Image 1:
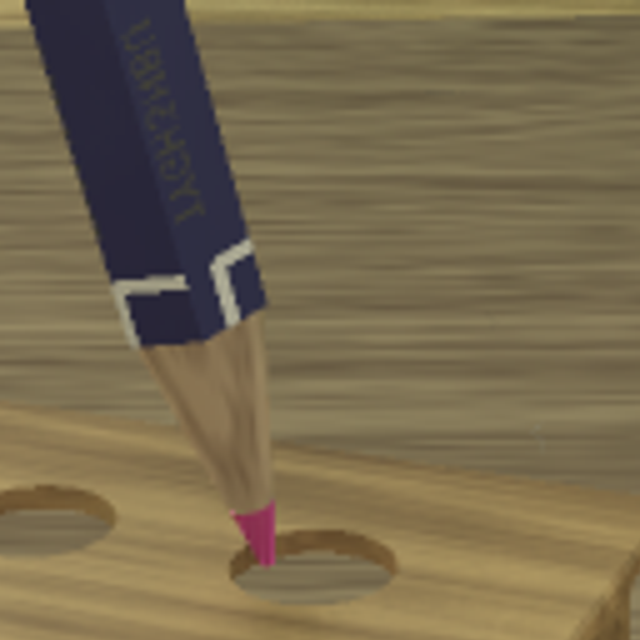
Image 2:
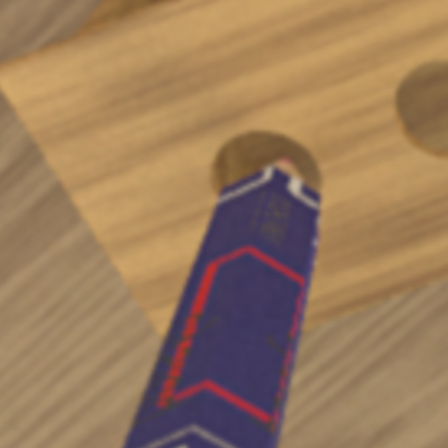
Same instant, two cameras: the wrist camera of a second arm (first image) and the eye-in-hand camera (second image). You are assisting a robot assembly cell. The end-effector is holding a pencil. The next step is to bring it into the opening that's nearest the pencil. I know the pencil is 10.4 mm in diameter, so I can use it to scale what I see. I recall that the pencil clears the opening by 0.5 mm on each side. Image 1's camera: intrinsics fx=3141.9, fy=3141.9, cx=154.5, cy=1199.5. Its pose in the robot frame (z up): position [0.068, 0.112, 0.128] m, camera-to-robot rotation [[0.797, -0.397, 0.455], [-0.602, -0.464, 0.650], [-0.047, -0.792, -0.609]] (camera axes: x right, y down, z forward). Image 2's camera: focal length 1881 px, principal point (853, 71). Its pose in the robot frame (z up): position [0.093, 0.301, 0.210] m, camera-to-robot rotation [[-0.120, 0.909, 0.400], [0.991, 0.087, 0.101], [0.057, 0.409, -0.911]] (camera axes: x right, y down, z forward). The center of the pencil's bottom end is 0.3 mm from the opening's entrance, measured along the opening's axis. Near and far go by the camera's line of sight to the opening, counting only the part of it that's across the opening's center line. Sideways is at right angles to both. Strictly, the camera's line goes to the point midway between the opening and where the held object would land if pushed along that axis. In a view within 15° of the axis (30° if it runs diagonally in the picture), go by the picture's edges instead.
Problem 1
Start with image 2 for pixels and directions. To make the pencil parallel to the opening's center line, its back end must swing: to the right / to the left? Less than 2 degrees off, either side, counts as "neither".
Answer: Left
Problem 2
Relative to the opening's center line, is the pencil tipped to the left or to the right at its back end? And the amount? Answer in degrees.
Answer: 3 degrees right
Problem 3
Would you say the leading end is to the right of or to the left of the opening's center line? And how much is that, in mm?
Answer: 1.1 mm right
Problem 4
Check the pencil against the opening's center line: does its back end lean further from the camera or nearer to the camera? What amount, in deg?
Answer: 13 degrees nearer
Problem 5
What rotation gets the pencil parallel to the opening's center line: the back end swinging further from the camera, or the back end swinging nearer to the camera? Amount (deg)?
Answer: 13 degrees further
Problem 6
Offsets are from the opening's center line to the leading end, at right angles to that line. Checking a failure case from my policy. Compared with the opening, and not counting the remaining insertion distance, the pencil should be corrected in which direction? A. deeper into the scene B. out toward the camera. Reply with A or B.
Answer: A
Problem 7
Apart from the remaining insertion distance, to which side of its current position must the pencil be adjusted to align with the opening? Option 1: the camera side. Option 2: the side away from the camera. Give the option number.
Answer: 2
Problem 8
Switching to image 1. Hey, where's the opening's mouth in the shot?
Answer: (313, 566)
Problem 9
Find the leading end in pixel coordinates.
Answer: (268, 562)
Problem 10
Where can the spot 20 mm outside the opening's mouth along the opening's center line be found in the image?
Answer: (308, 275)
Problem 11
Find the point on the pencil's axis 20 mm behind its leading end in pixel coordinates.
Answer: (187, 285)
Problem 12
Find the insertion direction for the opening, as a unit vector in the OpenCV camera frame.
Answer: [0.05, 0.79, 0.61]
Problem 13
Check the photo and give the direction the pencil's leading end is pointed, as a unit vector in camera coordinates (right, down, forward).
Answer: [0.28, 0.75, 0.60]
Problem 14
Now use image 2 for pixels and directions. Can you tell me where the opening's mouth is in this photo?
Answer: (266, 179)
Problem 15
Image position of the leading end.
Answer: (285, 163)
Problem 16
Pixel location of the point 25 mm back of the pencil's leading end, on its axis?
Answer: (263, 240)
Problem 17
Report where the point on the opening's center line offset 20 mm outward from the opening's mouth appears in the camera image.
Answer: (218, 277)
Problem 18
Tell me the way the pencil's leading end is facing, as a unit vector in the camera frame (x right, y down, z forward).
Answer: [-0.21, -0.23, 0.95]
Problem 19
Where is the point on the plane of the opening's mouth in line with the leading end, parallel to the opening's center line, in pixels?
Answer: (286, 162)
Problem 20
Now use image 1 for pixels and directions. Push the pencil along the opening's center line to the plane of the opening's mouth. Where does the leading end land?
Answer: (268, 566)
